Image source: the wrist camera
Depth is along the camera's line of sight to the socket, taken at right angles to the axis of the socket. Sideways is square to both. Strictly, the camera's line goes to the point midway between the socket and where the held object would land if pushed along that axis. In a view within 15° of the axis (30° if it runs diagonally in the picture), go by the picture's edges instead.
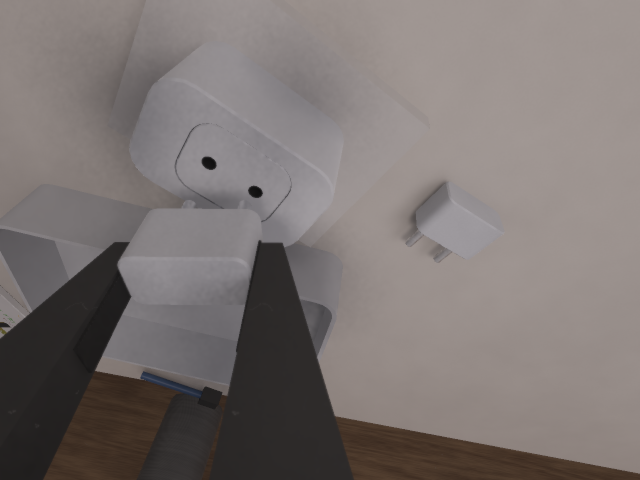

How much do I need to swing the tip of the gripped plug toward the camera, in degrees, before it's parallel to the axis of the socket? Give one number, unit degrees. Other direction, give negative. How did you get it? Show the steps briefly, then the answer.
Tip at (217, 204)
30 mm back along its center line: (195, 263)
If it were straight, that would be at (183, 266)
The difference has a component of 7.6 px toward the camera
At about 2.17 px/mm, that's 7.6 / 2.17 = 3.5 mm
Its back end leans asin(3.5 / 30) = 7° that way, so its tip points away from the camera
Answer: 7
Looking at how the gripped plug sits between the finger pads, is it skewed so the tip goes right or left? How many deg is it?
0 degrees
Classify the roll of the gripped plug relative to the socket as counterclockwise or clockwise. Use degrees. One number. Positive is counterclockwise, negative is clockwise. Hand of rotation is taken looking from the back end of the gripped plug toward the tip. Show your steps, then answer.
Across its tip, its midline runs from (184, 204) to (251, 204)
Matched to the socket, that would run from (186, 187) to (247, 220)
So it's rolled about 35° counterclockwise
Answer: 35
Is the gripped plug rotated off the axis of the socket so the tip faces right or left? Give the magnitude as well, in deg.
5 degrees left
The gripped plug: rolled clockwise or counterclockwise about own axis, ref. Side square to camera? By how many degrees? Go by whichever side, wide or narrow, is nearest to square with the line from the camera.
26 degrees counterclockwise
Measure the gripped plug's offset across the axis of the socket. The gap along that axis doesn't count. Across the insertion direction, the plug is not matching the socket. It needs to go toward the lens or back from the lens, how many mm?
Toward the lens, 4.3 mm.
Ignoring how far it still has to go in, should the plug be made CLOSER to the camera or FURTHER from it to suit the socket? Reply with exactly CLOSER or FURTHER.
CLOSER
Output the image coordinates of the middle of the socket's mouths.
(232, 177)
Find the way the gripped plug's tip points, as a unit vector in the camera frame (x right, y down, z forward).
[0.00, -0.63, 0.78]
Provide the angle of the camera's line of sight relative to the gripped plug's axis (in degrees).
37
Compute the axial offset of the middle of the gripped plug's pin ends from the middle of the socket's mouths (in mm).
11.6
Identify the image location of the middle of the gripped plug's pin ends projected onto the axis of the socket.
(222, 196)
